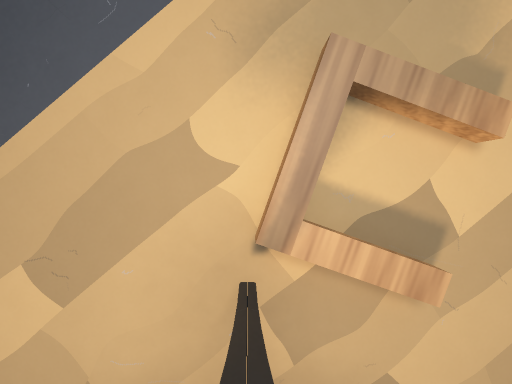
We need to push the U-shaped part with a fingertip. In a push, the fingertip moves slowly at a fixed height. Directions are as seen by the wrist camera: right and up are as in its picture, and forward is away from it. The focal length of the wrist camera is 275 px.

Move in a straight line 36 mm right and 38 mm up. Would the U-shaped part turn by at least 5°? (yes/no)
no
